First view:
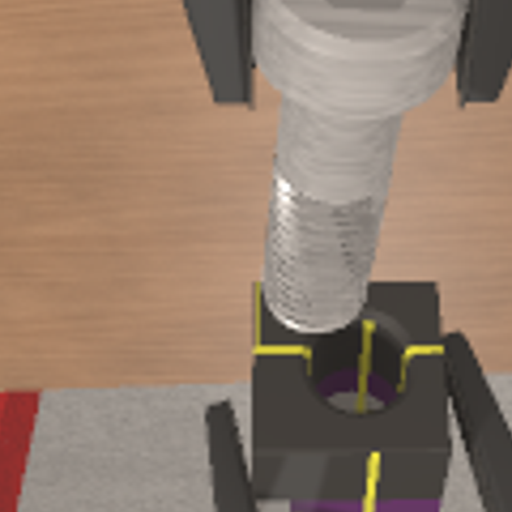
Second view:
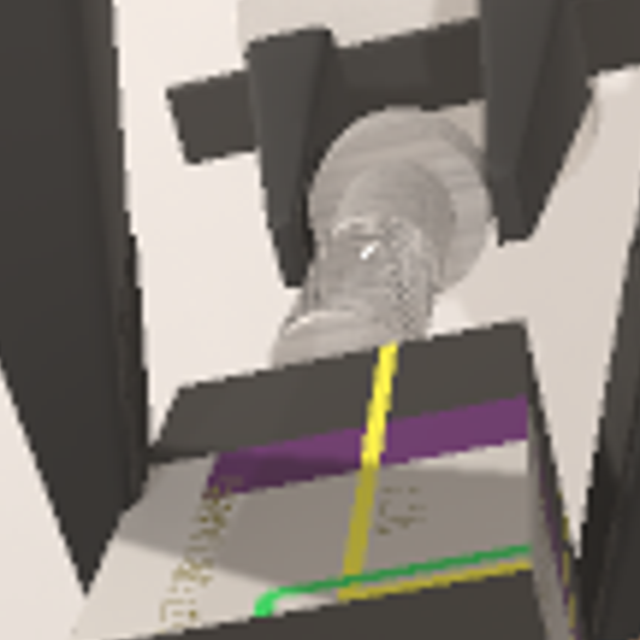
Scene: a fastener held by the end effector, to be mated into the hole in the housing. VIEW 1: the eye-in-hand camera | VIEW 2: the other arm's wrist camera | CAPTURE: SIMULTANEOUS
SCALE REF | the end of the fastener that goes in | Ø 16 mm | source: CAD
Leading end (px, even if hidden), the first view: [314, 288]
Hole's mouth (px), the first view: [359, 360]
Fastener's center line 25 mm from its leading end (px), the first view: [328, 192]
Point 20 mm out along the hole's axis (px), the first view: [365, 298]
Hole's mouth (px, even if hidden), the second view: [406, 500]
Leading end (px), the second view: [339, 378]
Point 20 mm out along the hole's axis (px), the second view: [416, 417]
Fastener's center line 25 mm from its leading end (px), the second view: [368, 298]
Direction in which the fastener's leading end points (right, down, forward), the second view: [-0.12, 0.42, -0.90]
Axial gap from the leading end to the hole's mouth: 0.0280 m
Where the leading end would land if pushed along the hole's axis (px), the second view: [314, 488]
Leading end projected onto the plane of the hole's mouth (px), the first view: [310, 377]
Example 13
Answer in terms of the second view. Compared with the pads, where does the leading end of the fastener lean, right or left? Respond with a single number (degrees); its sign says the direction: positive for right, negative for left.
-4
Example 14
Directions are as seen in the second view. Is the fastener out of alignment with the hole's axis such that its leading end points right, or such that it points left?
Left
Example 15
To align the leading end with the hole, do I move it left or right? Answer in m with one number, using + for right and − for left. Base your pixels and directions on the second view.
0.0086
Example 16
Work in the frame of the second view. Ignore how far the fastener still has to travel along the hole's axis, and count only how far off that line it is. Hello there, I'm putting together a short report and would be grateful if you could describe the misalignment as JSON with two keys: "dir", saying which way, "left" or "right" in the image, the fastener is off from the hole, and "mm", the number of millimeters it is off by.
{"dir": "left", "mm": 8.6}
